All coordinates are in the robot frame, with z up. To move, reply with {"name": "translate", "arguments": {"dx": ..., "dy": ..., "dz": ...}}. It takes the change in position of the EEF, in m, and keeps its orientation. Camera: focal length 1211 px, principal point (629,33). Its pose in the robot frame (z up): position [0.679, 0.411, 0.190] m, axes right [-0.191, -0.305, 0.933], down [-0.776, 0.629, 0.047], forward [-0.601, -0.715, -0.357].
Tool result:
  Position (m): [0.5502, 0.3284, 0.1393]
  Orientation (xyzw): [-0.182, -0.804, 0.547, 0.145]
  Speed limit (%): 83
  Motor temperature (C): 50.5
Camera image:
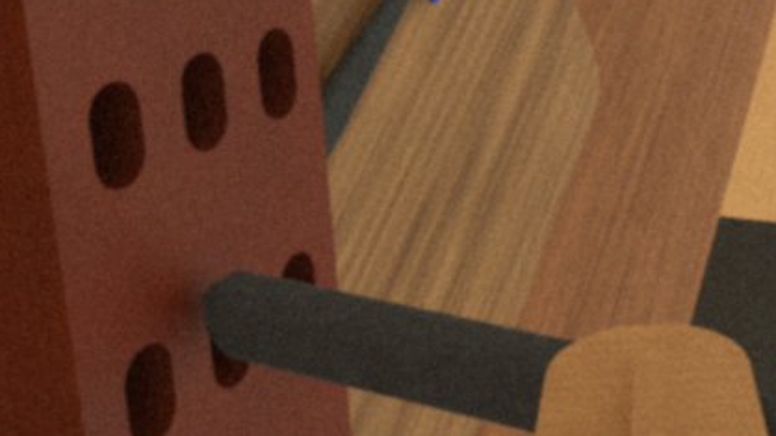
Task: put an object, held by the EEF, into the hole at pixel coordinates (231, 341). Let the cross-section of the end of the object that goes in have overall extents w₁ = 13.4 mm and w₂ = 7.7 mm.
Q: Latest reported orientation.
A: [-0.182, -0.804, 0.547, 0.145]

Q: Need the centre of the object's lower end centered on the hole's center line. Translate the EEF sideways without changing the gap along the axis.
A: {"name": "translate", "arguments": {"dx": -0.0099, "dy": -0.0013, "dz": 0.0000}}
